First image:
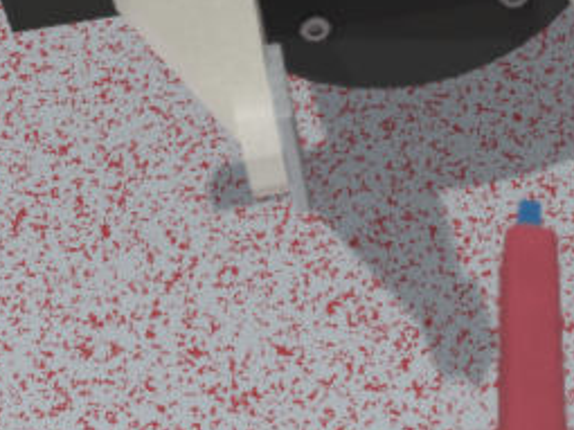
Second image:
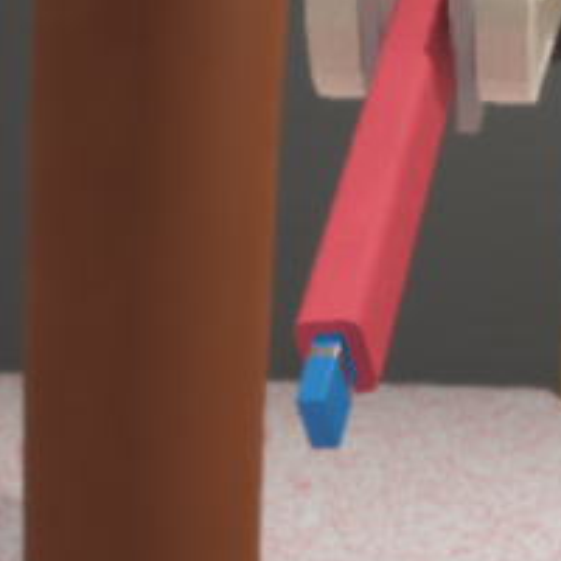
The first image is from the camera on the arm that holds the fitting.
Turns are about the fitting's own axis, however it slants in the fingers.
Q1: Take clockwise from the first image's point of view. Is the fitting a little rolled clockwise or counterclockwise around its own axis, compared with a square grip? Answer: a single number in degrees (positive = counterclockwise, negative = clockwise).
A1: -9
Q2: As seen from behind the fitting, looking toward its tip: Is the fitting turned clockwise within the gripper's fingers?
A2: yes
